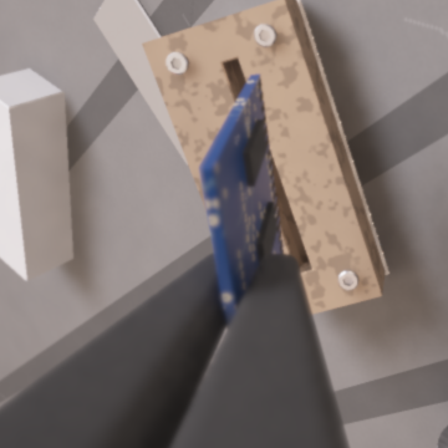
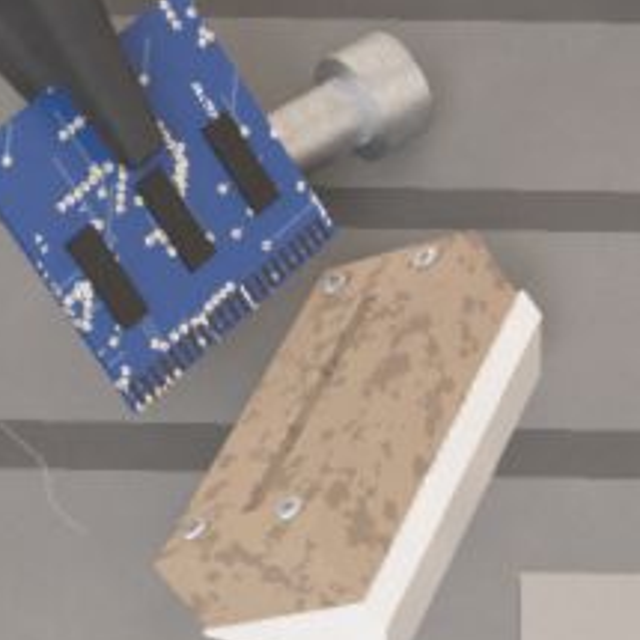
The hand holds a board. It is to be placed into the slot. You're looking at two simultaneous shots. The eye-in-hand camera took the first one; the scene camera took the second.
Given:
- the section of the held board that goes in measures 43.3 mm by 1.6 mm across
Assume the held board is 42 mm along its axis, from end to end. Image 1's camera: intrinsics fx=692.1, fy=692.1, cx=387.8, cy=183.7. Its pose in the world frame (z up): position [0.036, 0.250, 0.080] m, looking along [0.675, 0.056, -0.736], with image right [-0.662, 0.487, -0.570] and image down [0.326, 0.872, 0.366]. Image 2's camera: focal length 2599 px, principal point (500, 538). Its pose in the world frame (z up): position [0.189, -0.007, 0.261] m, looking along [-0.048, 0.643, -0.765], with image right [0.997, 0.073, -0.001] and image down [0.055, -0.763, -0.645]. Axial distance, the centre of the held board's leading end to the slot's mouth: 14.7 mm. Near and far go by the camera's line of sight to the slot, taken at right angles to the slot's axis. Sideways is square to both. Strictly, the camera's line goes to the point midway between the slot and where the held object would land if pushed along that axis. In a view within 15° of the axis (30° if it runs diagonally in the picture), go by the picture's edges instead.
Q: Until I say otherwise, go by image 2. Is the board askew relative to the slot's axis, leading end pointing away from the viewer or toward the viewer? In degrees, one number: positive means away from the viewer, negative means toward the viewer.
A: -8

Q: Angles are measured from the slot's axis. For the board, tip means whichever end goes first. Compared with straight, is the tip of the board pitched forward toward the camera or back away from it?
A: The tip is pitched forward toward the camera.

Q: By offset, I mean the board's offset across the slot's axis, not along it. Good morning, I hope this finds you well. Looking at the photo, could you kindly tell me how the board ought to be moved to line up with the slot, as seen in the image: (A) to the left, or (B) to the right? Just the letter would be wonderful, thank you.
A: B

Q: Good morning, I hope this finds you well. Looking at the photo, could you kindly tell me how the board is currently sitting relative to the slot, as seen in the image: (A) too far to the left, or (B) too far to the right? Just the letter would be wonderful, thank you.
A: A

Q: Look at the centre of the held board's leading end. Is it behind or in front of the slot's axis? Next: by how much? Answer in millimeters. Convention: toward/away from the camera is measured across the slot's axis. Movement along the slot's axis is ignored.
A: 3.5 mm behind

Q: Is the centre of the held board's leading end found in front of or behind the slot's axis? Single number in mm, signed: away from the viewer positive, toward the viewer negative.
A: 3.5

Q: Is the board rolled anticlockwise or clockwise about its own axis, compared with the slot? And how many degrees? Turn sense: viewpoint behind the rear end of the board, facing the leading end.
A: 14° clockwise

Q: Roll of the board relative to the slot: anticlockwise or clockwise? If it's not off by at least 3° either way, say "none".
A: Clockwise

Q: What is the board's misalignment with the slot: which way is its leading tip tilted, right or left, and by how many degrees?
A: Left, 5 degrees

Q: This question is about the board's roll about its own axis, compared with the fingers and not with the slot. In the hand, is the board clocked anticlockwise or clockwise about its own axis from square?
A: Anticlockwise
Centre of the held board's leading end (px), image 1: (271, 193)
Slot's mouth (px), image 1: (268, 170)
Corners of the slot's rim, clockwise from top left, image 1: (222, 63), (237, 58), (312, 270), (297, 274)
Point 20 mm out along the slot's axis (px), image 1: (244, 198)
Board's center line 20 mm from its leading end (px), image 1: (256, 246)
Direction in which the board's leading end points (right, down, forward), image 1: [-0.04, -0.39, 0.92]
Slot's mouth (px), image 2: (311, 398)
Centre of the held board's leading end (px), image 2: (239, 320)
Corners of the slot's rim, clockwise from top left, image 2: (361, 295), (377, 291), (257, 508), (240, 512)
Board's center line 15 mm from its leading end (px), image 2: (181, 232)
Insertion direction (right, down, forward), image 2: [0.53, 0.68, 0.51]
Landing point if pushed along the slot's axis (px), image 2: (298, 394)
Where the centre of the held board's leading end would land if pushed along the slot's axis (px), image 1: (287, 173)
